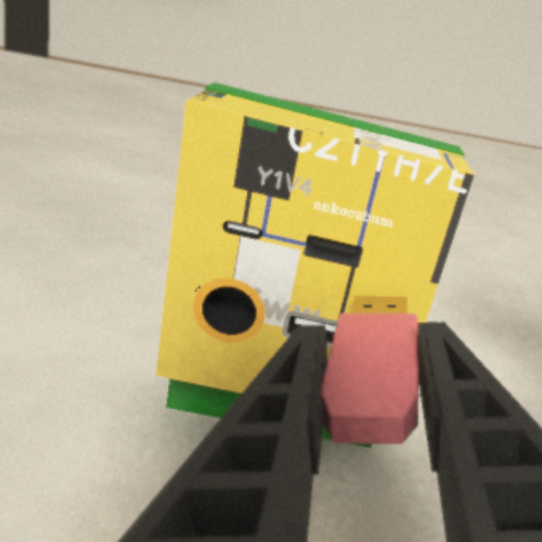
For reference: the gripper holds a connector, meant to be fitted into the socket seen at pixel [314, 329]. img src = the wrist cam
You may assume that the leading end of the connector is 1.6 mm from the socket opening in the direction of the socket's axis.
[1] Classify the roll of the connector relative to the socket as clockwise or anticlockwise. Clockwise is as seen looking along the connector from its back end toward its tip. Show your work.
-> Across its tip, its midline runs from (354, 304) to (407, 305)
Matched to the socket, that would run from (355, 298) to (406, 311)
So it's rolled about 15° anticlockwise
=> Anticlockwise

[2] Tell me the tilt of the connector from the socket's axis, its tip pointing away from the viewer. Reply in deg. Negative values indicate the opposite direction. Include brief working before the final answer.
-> If it were straight, the connector would be seen about 25° from end-on
It's seen about 24° from end-on
Its back end leans 25 - 24 = 1° toward the viewer, so its tip points away from the viewer
=> 1

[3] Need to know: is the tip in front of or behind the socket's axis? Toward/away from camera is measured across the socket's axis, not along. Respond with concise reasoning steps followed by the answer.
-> Tip at (380, 304), socket at (314, 329)
Gap along the axis ≈ 1.6 mm
Pushed straight in, it lands at (380, 301)
Its miss has a component of 31.4 px toward the viewer
Scale that way ≈ 3.85 px/mm
Offset = 31.4 / 3.85 = 8.2 mm
=> In front

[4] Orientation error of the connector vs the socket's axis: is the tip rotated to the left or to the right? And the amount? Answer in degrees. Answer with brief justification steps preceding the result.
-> Tip at (380, 304)
30 mm back along its center line: (373, 371)
If it were straight, that would be at (384, 373)
The difference has a component of 11.0 px to the left
At about 5.39 px/mm, that's 11.0 / 5.39 = 2.0 mm
Its back end leans asin(2.0 / 30) = 4° that way, so its tip points to the right
=> Right, 4 degrees

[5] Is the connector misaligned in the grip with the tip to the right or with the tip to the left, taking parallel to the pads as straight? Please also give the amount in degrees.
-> Right, 4 degrees

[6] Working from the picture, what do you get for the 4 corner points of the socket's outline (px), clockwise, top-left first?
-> (290, 314), (342, 326), (338, 344), (286, 333)

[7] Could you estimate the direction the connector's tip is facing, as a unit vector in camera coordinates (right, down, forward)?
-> [0.06, -0.45, 0.89]

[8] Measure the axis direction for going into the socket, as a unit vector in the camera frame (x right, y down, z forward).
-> [-0.01, -0.46, 0.89]

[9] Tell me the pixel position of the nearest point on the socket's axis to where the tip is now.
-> (314, 332)
